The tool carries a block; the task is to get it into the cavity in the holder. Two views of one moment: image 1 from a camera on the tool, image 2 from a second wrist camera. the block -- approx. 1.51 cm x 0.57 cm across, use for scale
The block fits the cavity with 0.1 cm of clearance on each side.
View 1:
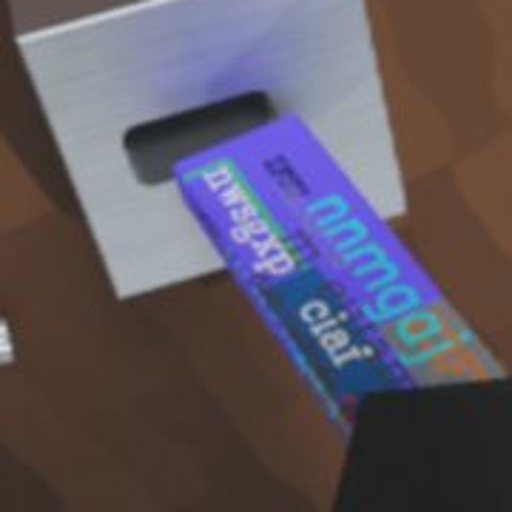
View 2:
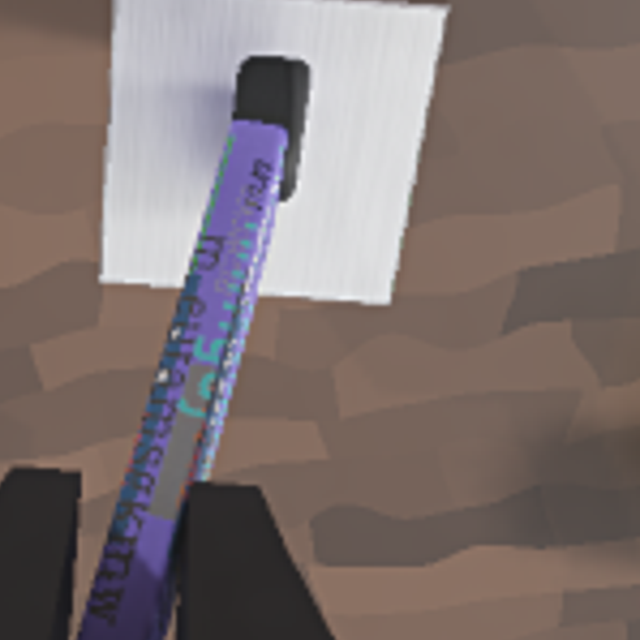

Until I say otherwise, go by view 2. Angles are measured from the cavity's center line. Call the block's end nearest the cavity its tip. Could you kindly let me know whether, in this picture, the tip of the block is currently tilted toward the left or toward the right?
The tip is tilted toward the right.
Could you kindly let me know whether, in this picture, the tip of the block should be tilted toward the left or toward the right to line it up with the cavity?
The tip should be tilted toward the left.
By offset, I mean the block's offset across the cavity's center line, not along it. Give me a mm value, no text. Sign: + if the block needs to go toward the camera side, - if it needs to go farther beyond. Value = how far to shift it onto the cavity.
3.1
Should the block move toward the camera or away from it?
toward
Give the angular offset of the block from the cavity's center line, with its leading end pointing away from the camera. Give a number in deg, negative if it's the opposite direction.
-10
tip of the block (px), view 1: (240, 157)
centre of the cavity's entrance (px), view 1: (203, 138)
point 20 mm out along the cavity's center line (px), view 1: (235, 232)
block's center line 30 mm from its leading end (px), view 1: (364, 325)
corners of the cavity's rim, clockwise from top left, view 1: (116, 130), (268, 86), (285, 147), (138, 190)
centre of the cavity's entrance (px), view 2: (267, 131)
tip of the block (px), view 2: (253, 177)
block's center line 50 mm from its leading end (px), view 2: (146, 556)
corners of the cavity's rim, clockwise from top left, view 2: (239, 53), (314, 59), (293, 204), (223, 198)
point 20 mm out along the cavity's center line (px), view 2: (267, 235)
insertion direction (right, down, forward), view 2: [0.08, -0.67, 0.74]
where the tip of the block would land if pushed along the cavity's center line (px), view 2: (253, 157)
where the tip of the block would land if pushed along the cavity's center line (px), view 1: (233, 139)
